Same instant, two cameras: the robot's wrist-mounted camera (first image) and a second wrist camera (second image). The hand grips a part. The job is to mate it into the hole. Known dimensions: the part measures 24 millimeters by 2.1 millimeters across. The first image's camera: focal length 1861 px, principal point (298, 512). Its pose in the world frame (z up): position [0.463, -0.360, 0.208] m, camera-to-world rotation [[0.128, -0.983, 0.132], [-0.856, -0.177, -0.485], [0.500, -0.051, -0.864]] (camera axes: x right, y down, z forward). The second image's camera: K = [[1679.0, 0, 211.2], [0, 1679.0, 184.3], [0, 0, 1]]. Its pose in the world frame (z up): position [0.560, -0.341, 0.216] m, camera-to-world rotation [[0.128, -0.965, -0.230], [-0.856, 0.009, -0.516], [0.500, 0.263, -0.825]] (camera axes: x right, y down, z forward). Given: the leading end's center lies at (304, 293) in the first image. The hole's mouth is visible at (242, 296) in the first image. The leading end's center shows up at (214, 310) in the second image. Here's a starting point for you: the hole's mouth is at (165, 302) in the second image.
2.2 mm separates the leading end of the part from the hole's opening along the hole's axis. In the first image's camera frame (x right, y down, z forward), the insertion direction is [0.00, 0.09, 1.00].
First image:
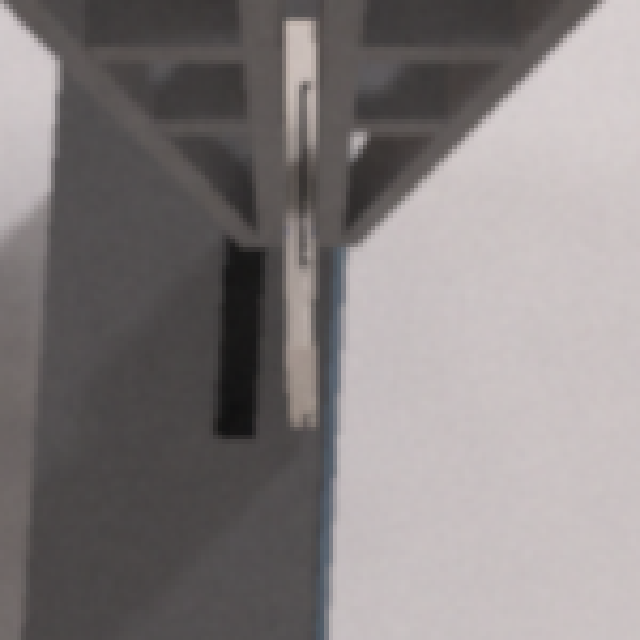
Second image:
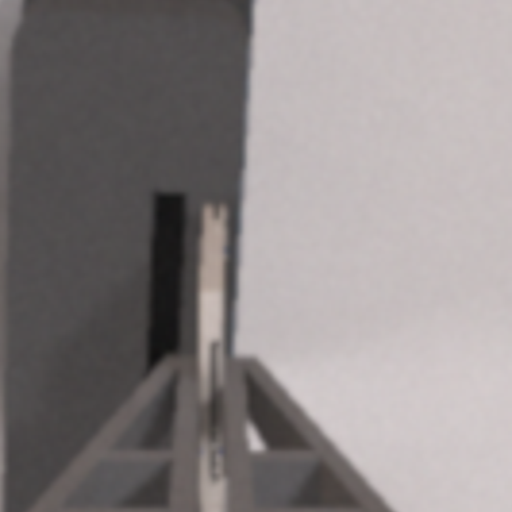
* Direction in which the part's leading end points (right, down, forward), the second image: [0.01, -0.23, 0.97]

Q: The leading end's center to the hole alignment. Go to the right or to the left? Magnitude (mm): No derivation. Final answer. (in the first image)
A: 5.5 mm left

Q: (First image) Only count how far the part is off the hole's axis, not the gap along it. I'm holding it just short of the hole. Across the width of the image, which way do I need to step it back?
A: To the left.
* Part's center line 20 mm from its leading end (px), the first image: (301, 229)
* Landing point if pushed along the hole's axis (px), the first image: (304, 298)
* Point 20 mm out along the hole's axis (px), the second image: (159, 370)

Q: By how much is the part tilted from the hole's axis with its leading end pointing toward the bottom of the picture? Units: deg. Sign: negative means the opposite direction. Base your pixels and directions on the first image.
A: +3
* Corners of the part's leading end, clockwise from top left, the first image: (292, 162), (315, 162), (316, 427), (292, 427)
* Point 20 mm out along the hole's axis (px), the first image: (233, 245)

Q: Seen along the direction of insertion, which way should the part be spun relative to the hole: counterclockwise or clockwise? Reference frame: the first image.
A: It should be spun clockwise.

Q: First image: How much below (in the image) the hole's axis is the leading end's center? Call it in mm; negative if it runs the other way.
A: +0.2
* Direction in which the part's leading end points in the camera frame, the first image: [0.01, 0.13, 0.99]
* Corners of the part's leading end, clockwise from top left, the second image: (205, 205), (224, 205), (223, 412), (205, 412)
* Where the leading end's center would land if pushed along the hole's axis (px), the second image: (214, 303)
